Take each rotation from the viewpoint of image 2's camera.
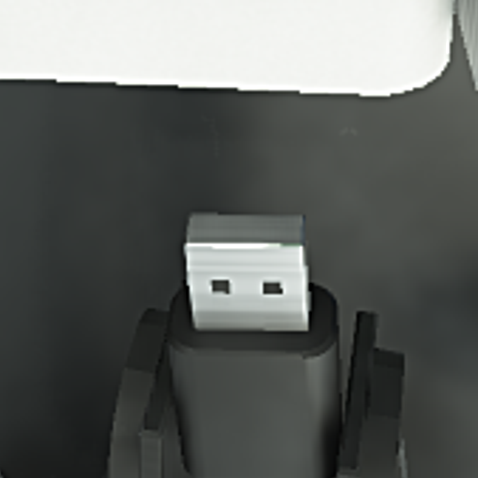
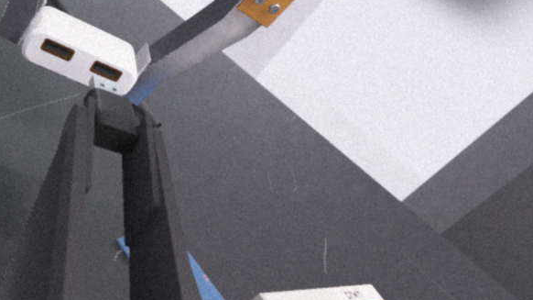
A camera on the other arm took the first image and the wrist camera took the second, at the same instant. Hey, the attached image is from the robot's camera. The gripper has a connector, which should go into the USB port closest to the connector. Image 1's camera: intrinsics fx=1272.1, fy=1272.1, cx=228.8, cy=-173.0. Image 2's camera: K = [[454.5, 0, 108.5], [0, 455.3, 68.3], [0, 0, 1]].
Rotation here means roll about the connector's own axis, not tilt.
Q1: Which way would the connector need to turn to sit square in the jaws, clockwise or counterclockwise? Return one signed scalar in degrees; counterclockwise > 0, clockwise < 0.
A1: +6
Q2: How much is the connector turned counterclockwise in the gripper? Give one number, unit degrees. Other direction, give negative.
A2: -6
